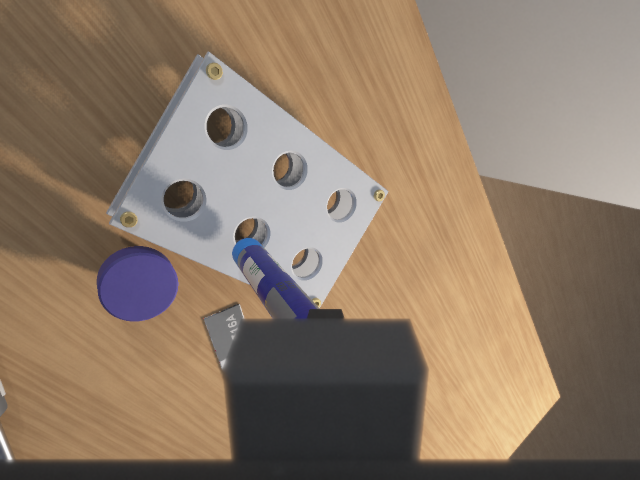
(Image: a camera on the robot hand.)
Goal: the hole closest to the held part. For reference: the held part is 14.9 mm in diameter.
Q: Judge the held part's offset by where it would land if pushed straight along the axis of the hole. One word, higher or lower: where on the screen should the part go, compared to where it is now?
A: higher
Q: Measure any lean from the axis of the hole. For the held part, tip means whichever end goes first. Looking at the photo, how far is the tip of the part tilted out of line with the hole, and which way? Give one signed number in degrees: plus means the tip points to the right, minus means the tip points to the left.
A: 5°
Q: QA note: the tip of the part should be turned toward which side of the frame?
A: Left
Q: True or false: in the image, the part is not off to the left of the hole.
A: False
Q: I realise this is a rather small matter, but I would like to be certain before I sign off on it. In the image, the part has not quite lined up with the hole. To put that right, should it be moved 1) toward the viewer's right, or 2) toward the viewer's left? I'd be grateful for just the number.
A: 1
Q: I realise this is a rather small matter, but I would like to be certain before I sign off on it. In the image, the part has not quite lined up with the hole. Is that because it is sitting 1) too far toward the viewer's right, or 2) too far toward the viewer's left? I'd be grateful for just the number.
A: 2
